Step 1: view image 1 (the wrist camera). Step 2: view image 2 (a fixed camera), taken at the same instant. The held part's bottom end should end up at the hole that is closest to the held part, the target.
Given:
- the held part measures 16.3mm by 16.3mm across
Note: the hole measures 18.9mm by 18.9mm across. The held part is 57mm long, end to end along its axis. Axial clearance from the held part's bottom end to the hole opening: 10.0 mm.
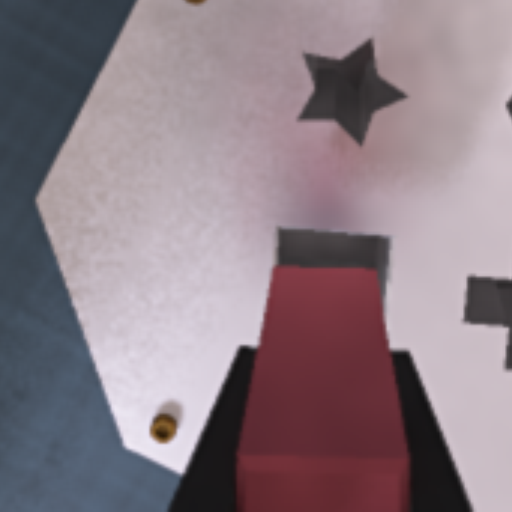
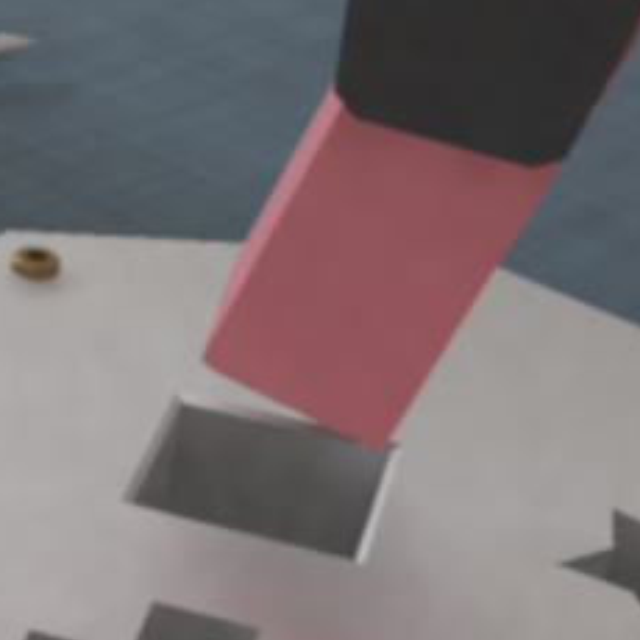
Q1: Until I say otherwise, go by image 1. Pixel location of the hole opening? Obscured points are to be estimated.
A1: x=330, y=287
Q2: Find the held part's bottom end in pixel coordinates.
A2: x=323, y=322
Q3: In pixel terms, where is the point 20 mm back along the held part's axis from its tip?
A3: x=323, y=380
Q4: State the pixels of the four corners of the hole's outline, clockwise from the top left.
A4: x=279, y=229, x=391, y=239, x=381, y=344, x=270, y=334
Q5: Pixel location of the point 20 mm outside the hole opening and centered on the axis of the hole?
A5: x=330, y=376
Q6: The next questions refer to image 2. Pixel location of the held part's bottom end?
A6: x=299, y=366
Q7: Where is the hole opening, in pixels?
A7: x=265, y=472
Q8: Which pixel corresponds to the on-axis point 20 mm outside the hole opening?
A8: x=305, y=262
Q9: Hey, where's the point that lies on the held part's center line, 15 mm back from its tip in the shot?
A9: x=383, y=222
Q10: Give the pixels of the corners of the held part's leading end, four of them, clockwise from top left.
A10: x=233, y=288, x=385, y=365, x=368, y=448, x=207, y=367
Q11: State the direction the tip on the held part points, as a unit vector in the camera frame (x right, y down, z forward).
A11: [-0.40, 0.76, 0.51]
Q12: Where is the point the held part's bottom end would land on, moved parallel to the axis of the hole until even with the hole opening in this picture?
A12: x=279, y=468
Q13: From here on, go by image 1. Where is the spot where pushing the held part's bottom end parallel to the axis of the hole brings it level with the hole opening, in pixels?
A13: x=324, y=281
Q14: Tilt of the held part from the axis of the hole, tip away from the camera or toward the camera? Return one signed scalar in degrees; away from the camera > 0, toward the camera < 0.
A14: 17
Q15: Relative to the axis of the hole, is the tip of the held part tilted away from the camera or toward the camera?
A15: away
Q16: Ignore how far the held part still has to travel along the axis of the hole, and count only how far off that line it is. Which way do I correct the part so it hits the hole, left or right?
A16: right
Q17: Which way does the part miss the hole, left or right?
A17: left
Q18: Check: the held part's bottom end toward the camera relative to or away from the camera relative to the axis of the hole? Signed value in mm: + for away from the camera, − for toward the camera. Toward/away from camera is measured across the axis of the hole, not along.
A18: -1.0
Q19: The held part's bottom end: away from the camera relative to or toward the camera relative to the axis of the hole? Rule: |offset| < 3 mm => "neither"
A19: neither
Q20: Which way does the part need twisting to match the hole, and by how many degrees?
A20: Clockwise, 4°
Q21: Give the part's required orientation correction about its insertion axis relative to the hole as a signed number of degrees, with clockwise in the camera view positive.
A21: 4°
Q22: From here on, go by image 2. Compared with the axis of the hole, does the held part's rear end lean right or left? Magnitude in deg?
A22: 17° right
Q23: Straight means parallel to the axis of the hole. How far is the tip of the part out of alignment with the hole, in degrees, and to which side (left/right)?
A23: 17 degrees, left
